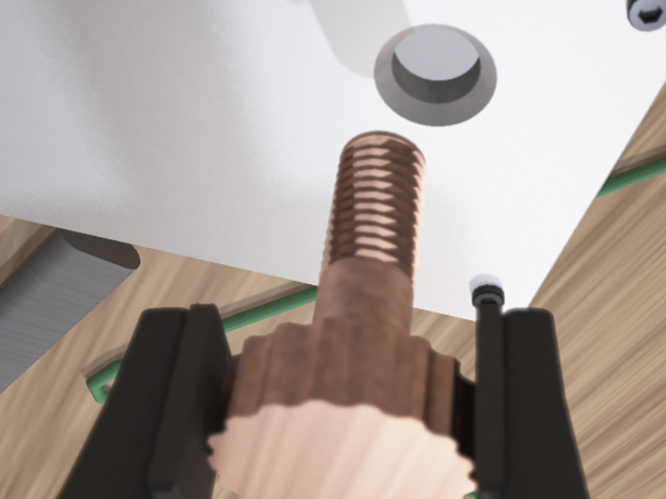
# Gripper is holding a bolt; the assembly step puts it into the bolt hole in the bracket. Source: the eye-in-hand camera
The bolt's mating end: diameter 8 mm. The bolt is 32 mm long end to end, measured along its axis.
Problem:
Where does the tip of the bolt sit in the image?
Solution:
(383, 161)
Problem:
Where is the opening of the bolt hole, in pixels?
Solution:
(435, 78)
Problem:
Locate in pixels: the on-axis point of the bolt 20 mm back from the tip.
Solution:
(359, 341)
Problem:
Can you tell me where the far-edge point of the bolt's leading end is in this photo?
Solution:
(382, 192)
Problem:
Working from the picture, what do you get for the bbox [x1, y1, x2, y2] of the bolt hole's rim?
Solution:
[390, 38, 480, 114]
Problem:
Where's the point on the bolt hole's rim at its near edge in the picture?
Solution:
(439, 38)
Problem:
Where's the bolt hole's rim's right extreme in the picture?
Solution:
(480, 82)
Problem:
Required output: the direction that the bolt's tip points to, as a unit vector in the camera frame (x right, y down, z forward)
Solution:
[0.04, -0.84, 0.54]
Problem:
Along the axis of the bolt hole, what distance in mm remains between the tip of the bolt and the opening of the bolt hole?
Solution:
10 mm
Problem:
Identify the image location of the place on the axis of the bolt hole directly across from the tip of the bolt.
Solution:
(432, 148)
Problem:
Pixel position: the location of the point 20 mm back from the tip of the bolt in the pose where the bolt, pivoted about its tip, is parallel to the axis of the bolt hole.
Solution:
(369, 338)
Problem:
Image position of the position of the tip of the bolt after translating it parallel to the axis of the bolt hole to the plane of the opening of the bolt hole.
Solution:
(389, 91)
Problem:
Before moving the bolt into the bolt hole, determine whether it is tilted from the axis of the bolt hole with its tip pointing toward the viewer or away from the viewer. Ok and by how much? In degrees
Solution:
1° toward
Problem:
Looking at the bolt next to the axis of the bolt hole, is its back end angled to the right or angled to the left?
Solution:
left
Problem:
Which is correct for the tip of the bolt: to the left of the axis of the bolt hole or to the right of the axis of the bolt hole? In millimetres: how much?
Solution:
4 mm left
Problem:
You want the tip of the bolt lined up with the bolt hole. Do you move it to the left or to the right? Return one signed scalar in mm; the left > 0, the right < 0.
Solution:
-4
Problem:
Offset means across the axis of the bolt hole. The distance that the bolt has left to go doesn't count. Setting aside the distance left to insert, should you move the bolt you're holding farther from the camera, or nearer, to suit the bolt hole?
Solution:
Nearer
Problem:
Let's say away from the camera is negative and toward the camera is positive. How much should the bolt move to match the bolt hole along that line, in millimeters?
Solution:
+2 mm
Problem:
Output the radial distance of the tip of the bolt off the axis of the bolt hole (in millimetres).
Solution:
5
